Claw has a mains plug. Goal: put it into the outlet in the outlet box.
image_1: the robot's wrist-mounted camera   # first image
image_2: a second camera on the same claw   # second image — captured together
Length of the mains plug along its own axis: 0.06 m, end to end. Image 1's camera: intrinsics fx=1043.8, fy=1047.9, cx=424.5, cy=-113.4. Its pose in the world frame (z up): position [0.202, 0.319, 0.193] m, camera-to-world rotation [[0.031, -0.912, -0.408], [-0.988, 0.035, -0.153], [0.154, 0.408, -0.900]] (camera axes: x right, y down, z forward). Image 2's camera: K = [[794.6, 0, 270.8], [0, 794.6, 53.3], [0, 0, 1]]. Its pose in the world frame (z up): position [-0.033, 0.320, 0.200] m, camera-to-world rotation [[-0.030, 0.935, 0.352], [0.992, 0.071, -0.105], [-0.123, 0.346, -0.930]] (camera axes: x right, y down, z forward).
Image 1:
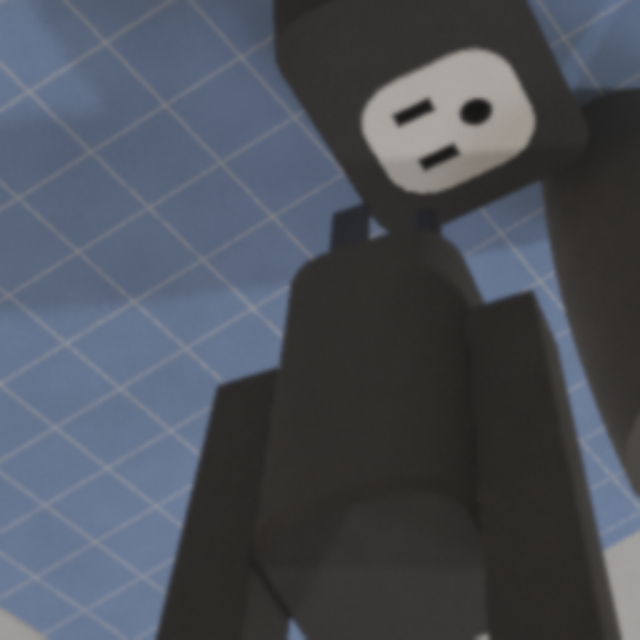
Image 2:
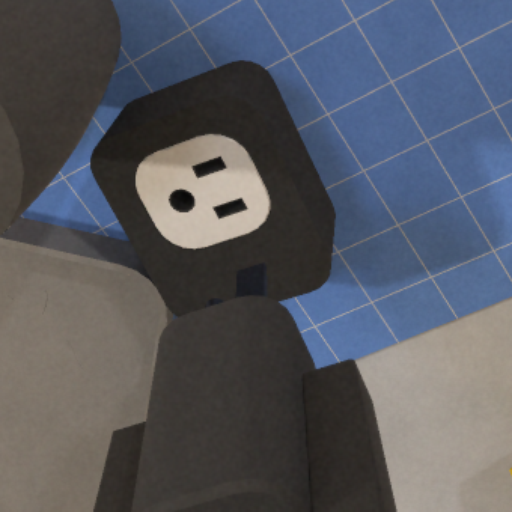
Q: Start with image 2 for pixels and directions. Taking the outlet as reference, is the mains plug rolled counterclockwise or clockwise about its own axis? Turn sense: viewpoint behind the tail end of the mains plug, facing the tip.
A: clockwise

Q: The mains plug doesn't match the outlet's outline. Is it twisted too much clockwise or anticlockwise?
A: clockwise

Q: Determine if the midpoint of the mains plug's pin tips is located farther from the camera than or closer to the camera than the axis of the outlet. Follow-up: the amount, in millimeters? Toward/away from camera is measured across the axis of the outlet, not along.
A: farther, 1 mm

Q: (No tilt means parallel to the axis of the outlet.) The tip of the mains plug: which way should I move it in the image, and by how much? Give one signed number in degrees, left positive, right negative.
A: -8.2°

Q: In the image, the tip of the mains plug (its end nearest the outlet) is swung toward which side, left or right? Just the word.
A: left
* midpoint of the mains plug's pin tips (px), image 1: (394, 228)
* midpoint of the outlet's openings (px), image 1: (449, 124)
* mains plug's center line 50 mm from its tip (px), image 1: (389, 505)
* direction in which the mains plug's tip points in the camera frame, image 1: [-0.02, -0.38, 0.92]
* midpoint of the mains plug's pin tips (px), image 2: (240, 297)
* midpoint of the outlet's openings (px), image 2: (202, 194)
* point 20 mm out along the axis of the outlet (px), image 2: (184, 237)
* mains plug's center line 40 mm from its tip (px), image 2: (235, 451)
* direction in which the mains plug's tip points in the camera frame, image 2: [-0.02, -0.38, 0.92]
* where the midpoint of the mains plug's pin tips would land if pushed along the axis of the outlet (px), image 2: (261, 215)
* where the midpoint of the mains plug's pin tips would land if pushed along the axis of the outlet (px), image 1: (373, 109)

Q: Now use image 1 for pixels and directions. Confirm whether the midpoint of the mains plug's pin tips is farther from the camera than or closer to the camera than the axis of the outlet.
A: closer

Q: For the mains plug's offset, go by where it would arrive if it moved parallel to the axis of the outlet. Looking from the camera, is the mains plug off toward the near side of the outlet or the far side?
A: Near side

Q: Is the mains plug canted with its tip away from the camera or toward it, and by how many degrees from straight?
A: Tip away from the camera, 3.4°

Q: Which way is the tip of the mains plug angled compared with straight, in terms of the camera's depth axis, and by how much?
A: Away from the camera, 3.4°
